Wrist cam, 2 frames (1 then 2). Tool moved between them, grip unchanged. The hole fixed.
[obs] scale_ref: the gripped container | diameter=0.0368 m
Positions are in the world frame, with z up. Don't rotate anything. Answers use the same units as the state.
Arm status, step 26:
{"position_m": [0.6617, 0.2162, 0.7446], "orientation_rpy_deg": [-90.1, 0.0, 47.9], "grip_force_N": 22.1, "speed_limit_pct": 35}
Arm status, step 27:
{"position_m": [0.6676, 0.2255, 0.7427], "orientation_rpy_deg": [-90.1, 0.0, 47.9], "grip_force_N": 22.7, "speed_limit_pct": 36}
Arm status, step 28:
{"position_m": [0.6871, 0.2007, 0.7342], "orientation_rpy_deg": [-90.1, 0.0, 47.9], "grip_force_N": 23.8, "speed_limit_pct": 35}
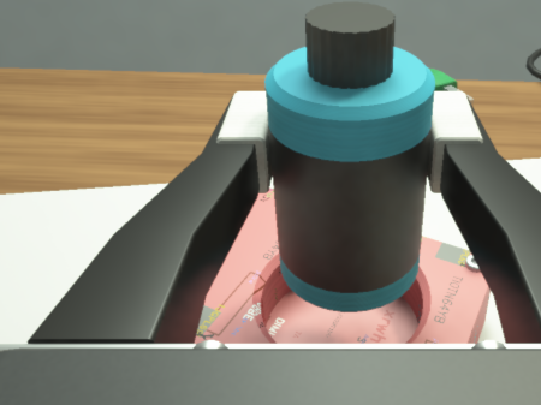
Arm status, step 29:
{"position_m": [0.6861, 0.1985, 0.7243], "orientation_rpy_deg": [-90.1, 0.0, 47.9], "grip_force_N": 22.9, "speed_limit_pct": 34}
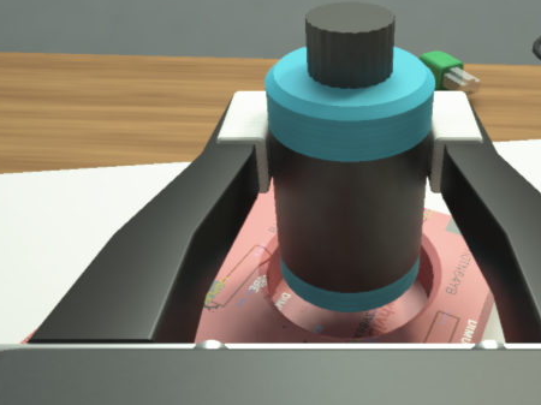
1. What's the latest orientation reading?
[-90.1, 0.0, 47.9]
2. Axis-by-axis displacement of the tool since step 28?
[-0.0010, -0.0022, -0.0099]
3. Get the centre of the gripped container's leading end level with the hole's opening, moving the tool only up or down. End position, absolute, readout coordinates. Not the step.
[0.6861, 0.1985, 0.7216]
